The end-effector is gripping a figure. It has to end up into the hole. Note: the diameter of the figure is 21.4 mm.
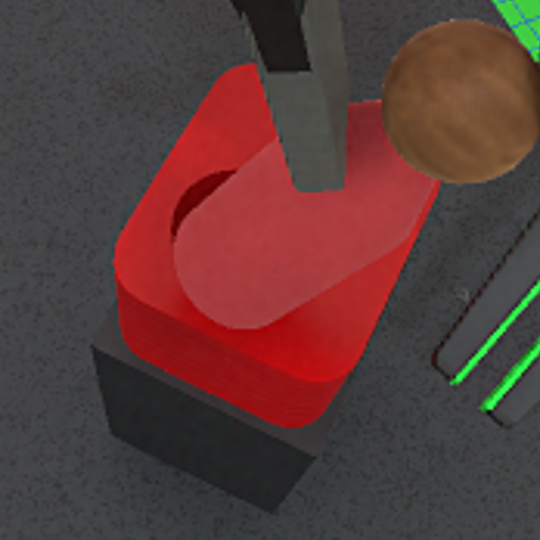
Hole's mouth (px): x=237, y=229
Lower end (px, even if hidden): x=234, y=264
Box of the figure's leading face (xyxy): [175, 204, 289, 327]
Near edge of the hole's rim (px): x=224, y=290
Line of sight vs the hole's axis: 24°
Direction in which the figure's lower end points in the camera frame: [-0.66, 0.30, 0.69]
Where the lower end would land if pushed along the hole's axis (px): x=229, y=290
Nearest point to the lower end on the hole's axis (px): x=242, y=200

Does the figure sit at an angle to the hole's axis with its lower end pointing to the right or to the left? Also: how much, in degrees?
Left, 23°

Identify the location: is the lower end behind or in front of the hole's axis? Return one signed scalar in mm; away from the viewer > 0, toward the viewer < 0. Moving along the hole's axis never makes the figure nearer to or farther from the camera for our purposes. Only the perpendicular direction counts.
-11

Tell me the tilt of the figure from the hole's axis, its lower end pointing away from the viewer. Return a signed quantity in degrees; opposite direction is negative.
-6

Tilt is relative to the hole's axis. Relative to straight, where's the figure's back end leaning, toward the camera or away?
It's leaning away from the camera.
